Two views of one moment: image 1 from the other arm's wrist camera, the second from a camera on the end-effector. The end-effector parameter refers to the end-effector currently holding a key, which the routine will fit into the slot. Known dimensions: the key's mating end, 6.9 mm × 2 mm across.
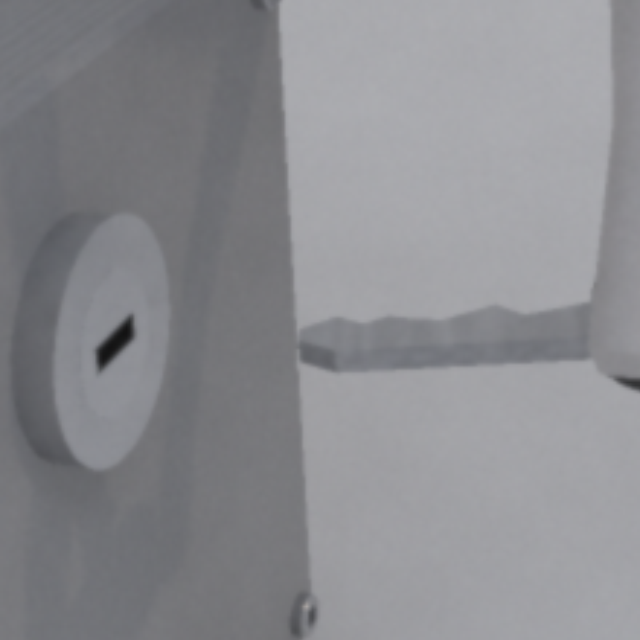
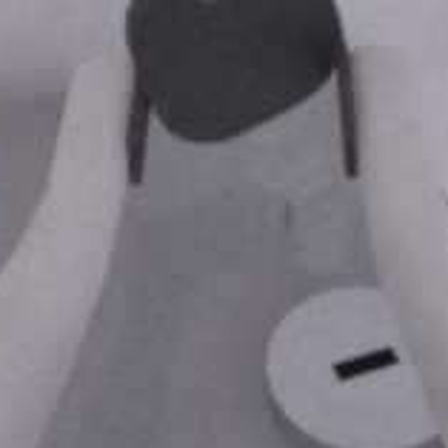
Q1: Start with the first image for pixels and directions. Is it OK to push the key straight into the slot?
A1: No. Swing the key's back end 9 degrees toward the bottom of the picture and 16 degrees toward the viewer, pivoting on its tip. Move the key 1.4 mm toward the bottom of the picture and 4.5 mm toward the viewer. Then push it straight in.
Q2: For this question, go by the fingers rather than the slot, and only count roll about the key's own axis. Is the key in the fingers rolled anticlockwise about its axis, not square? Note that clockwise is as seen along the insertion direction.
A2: Yes
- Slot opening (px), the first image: (115, 343)
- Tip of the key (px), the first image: (299, 345)
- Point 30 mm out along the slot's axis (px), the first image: (471, 380)
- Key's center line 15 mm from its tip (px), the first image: (491, 334)
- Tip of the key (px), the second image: (326, 262)
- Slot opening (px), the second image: (366, 364)
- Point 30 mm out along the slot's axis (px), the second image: (373, 138)
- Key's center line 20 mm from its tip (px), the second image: (273, 128)
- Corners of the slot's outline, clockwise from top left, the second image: (330, 364), (391, 345), (401, 363), (340, 383)
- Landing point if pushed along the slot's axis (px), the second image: (324, 369)
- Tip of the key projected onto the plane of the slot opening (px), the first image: (139, 329)
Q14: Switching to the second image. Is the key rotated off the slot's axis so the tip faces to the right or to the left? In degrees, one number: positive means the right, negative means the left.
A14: 16
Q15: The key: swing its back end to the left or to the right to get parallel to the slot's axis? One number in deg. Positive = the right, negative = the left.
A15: 16
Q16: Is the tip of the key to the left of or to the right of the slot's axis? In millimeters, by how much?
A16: 4.6 mm left
